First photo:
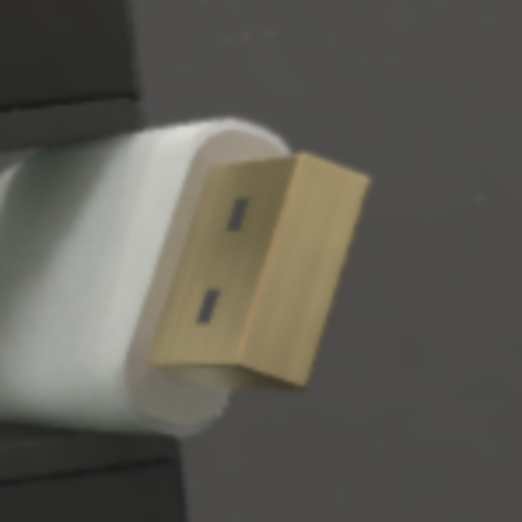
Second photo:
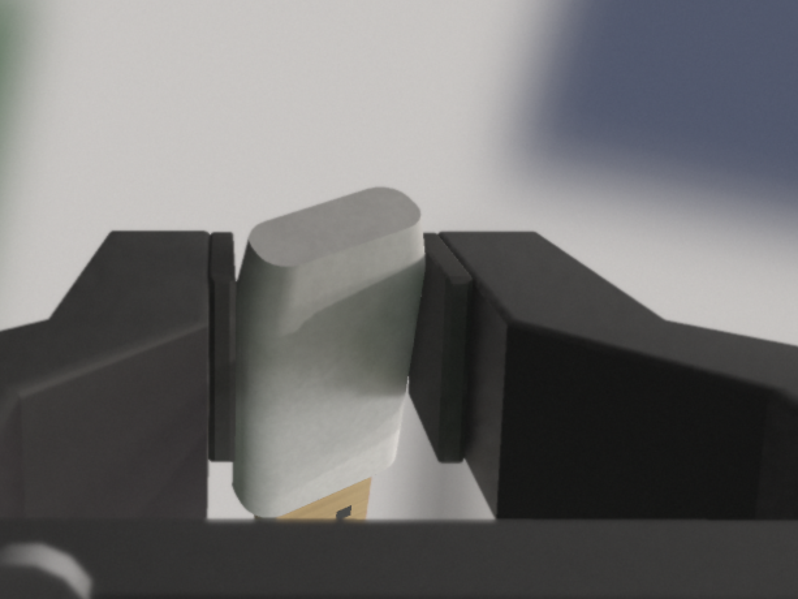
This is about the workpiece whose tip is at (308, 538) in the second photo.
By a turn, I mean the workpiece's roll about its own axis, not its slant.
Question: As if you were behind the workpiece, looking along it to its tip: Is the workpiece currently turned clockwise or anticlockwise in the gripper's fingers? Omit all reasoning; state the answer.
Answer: anticlockwise
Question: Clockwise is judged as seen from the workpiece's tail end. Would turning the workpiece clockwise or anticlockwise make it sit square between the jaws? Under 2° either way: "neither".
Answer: clockwise
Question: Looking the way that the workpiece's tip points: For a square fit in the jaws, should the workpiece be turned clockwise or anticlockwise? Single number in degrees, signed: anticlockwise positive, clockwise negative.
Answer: -26
